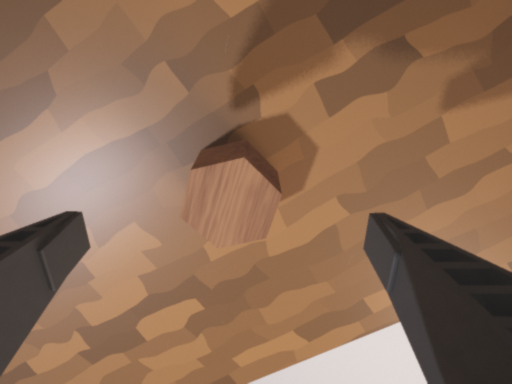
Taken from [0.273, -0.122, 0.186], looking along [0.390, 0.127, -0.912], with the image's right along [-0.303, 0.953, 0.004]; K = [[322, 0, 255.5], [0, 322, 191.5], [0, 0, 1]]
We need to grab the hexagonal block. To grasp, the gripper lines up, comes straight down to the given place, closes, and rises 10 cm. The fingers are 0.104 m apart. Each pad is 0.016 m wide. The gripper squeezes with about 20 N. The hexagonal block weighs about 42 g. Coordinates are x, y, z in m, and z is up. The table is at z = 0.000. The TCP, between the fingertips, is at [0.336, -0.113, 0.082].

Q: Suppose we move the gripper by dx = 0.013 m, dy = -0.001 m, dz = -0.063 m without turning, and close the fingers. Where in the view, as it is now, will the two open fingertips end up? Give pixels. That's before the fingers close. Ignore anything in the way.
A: [136, 191] and [319, 192]

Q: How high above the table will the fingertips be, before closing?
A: 0.020 m

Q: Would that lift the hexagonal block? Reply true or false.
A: true

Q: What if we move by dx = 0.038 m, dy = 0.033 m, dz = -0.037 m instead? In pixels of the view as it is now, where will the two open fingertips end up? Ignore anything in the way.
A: [175, 268] and [369, 269]

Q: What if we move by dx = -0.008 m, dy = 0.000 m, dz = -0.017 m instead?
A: [109, 192] and [361, 194]

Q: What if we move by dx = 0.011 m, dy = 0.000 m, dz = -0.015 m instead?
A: [101, 232] and [343, 234]
